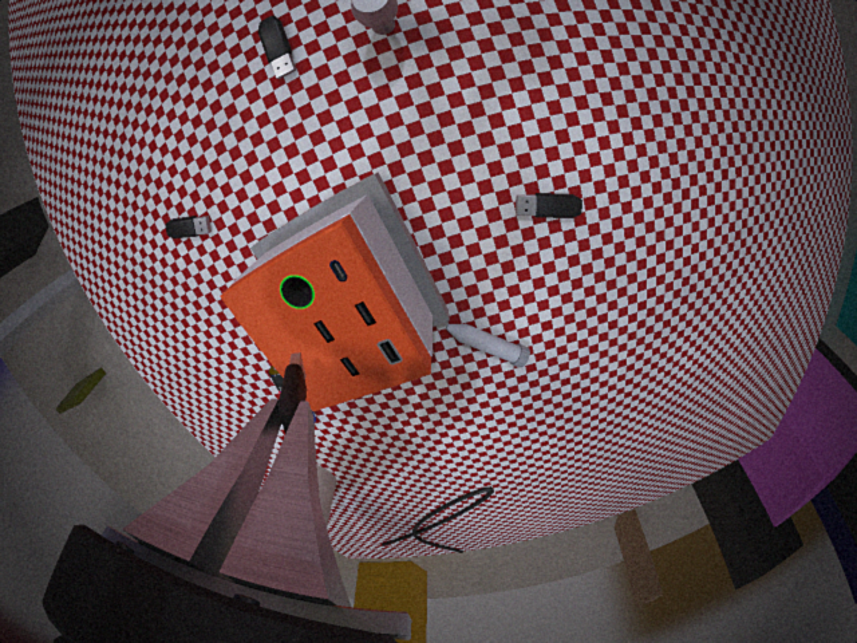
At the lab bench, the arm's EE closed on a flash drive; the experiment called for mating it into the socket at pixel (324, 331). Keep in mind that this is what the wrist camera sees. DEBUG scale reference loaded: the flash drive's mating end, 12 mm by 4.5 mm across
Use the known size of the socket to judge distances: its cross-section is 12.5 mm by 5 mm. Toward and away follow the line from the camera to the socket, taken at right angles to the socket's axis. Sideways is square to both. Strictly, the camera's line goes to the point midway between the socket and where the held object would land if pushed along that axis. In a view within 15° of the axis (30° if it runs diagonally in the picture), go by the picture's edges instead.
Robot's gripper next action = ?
Swing the flash drive's tail end 9° left and 16° away from the camera, pivoting on its tip. Turn it 24° counterclockwise, as seen from its tail end. Move the flash drive 4.2 mm right and 8.4 mm toward the camera. Then slide it straight in.
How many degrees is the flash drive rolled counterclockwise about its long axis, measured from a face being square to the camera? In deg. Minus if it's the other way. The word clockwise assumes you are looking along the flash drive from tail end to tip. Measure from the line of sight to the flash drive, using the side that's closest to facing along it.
20
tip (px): (298, 364)
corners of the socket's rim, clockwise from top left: (313, 323), (321, 319), (335, 339), (327, 343)
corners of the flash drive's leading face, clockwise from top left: (291, 353), (300, 352), (306, 375), (296, 376)
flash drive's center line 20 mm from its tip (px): (294, 389)
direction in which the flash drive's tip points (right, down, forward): [-0.26, -0.38, 0.89]
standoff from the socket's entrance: 18.9 mm
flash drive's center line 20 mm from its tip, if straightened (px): (283, 396)
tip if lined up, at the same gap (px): (313, 356)
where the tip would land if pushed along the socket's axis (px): (310, 340)
